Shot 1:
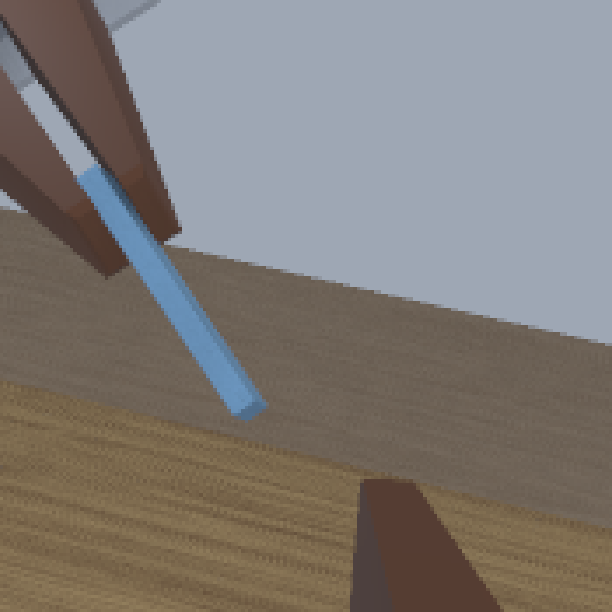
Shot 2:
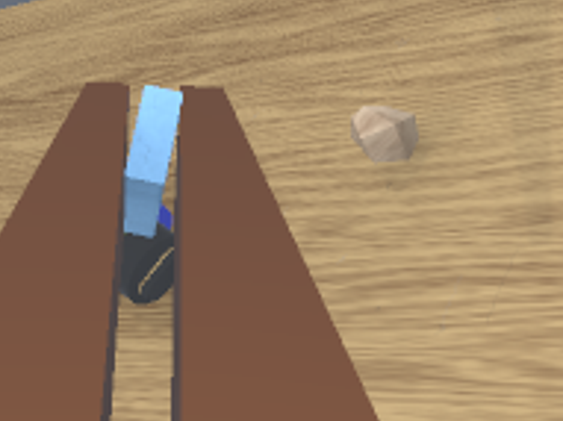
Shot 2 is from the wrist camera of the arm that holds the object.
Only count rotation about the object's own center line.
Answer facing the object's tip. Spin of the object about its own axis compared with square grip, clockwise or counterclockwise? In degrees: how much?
counterclockwise, 10°
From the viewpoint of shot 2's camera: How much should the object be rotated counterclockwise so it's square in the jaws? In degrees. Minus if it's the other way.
10
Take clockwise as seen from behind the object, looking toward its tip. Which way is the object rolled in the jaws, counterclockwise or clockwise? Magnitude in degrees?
clockwise, 10°
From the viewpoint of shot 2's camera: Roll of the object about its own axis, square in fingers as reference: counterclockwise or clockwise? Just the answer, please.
clockwise
